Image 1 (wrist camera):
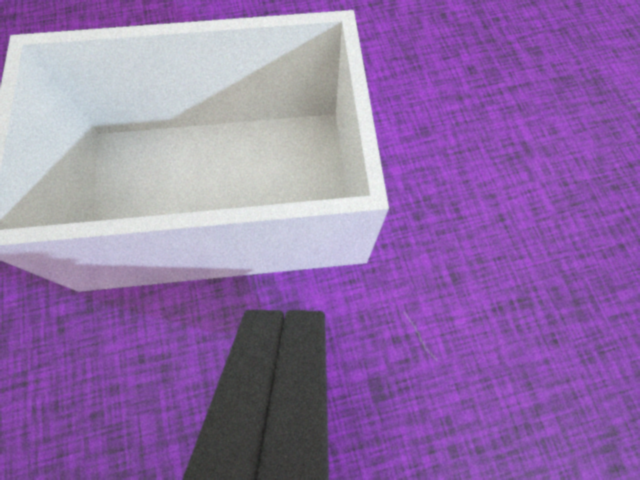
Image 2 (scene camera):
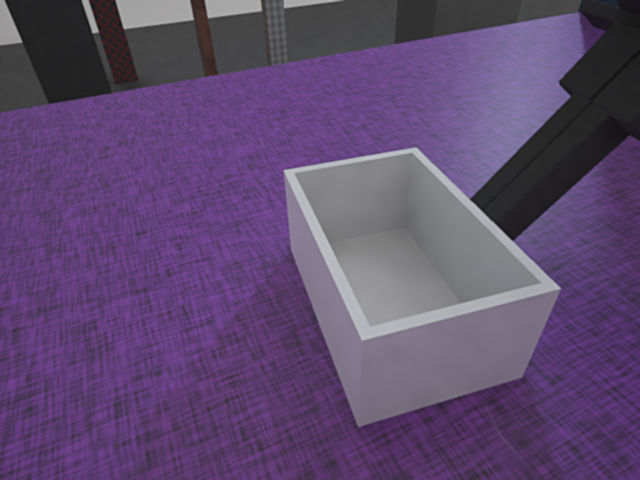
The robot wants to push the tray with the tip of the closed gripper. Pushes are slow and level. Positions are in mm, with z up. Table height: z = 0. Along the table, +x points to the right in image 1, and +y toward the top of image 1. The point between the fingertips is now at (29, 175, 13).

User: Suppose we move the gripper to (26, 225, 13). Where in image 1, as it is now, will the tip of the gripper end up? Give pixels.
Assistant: (282, 190)

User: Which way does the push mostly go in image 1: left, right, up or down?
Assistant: up

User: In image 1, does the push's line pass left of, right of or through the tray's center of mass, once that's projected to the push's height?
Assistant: Right of it

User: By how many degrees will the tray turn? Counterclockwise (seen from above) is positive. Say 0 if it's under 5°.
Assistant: 19

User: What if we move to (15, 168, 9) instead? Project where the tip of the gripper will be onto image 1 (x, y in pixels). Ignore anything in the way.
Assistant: (242, 358)
